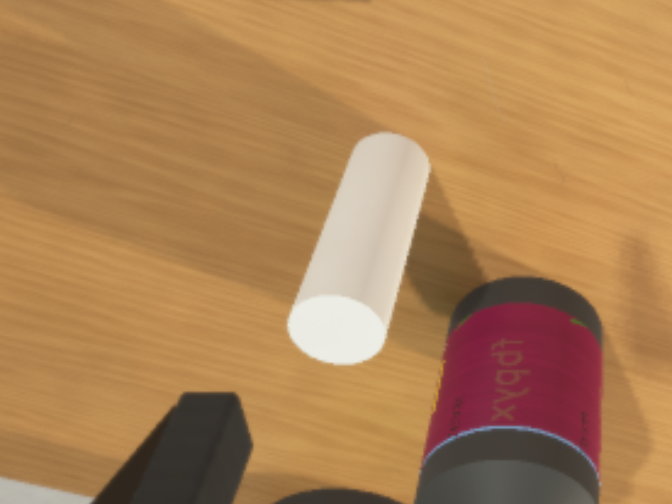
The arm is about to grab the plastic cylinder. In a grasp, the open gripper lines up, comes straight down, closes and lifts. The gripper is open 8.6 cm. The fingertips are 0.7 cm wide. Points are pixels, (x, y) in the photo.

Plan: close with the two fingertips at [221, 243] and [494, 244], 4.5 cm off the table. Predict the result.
It's held firmly, and lifts cleanly.
